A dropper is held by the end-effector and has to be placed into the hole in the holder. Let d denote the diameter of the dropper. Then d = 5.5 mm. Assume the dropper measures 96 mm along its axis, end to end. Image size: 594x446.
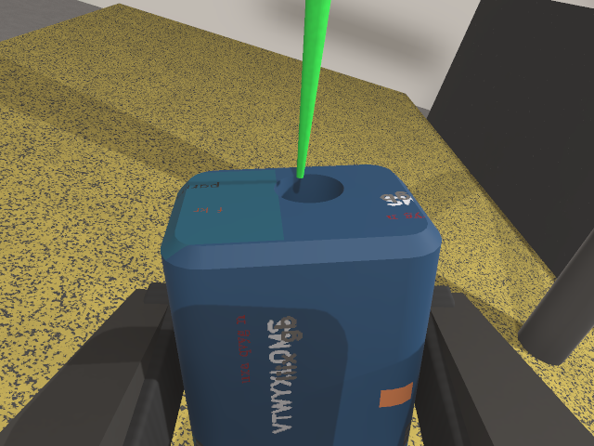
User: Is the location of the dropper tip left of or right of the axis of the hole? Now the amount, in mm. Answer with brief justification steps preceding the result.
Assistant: Tip at x=299, y=176, hole at x=308, y=187
Gap along the axis ≈ 0.7 mm
Pushed straight in, it lands at x=299, y=180
Its miss has a component of 9.1 px left
Scale that way ≈ 6.54 px/mm
Offset = 9.1 / 6.54 = 1.4 mm
Answer: left, 1.4 mm

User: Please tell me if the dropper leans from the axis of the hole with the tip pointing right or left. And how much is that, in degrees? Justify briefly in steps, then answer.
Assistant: Tip at x=299, y=176
20 mm back along its center line: x=314, y=39
If it were straight, that would be at x=299, y=38
The difference has a component of 14.8 px right
At about 7.45 px/mm, that's 14.8 / 7.45 = 2.0 mm
Its back end leans asin(2.0 / 20) = 6° that way, so its tip points left
Answer: left, 6°

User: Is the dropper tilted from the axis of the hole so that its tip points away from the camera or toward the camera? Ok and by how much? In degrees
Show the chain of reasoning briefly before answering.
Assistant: If it were straight, the dropper would be seen about 67° from end-on
It's seen about 68° from end-on
Its back end leans 68 - 67 = 1° away from the camera, so its tip points toward the camera
Answer: toward, 1°

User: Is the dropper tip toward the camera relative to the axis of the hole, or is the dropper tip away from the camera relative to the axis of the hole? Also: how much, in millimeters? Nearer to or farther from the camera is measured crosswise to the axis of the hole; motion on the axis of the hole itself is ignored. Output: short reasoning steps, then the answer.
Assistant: Tip at x=299, y=176, hole at x=308, y=187
Gap along the axis ≈ 0.7 mm
Pushed straight in, it lands at x=299, y=180
Its miss has a component of 6.6 px away from the camera
Scale that way ≈ 2.66 px/mm
Offset = 6.6 / 2.66 = 2.5 mm
Answer: away, 2.5 mm
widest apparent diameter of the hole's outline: 70 px
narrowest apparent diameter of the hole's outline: 29 px
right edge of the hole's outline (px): x=343, y=187
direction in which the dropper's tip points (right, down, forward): [-0.09, 0.88, 0.46]
